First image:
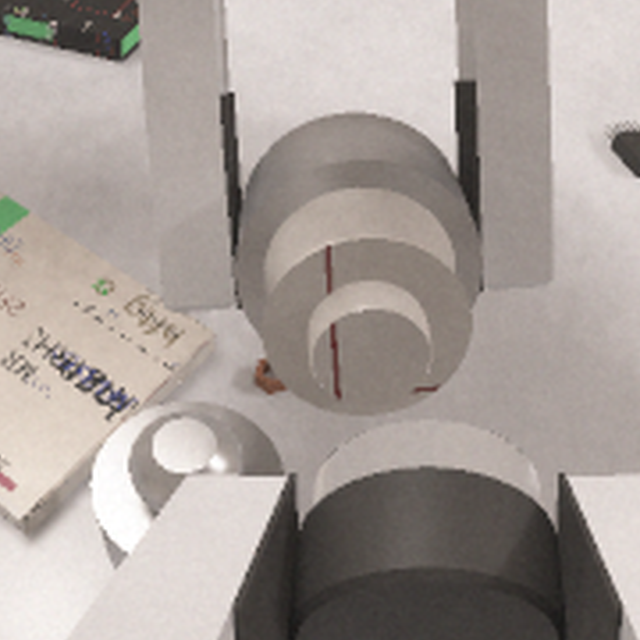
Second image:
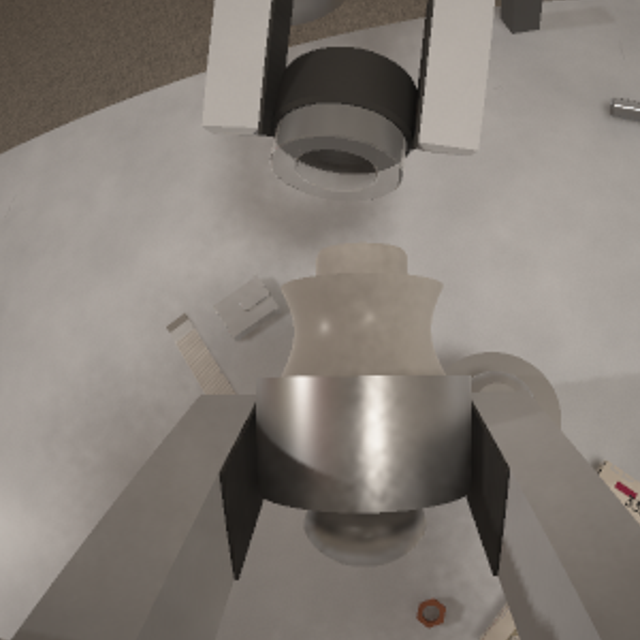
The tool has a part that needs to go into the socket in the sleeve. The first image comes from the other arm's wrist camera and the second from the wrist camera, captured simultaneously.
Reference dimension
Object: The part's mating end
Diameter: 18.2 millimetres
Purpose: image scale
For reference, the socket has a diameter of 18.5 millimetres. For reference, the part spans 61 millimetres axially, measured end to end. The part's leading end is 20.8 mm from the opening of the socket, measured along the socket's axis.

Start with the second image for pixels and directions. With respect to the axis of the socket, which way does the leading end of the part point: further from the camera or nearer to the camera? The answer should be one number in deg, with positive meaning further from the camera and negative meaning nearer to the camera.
-7.0

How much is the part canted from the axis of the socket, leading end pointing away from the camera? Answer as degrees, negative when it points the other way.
-7.0

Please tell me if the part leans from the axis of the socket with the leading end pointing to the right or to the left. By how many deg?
Left, 7.8°

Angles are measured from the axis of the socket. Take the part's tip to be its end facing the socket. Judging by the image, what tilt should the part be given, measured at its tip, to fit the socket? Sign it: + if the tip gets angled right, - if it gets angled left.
7.8°

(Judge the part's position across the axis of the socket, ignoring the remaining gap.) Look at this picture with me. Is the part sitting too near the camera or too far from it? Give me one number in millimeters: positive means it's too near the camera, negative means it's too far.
+6 mm

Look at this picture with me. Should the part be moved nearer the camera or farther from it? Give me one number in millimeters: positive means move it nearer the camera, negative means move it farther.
-6 mm

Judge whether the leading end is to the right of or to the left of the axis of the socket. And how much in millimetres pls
Right, 8 mm

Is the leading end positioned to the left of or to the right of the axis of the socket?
Right
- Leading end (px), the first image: x=371, y=359
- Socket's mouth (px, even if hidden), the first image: x=427, y=495
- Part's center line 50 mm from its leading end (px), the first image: x=351, y=209
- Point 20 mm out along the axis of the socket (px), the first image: x=427, y=389
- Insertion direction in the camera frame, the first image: [0.00, 0.68, -0.74]
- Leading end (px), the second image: x=361, y=253
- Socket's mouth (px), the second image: x=335, y=172
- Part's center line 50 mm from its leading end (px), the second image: x=364, y=504
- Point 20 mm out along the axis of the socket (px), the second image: x=323, y=254
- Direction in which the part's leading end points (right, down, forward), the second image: [-0.01, -1.00, 0.07]
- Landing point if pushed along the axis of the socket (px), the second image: x=372, y=163
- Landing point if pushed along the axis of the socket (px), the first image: x=364, y=469

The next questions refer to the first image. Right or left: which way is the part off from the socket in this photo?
It's off to the left.

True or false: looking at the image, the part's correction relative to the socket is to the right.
True
